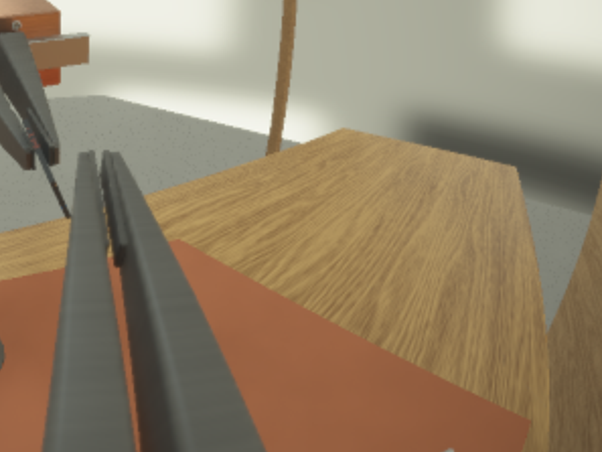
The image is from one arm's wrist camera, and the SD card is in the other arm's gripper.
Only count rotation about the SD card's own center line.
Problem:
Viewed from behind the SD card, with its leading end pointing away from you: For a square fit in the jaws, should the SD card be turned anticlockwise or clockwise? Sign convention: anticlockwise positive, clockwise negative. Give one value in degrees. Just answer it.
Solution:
20
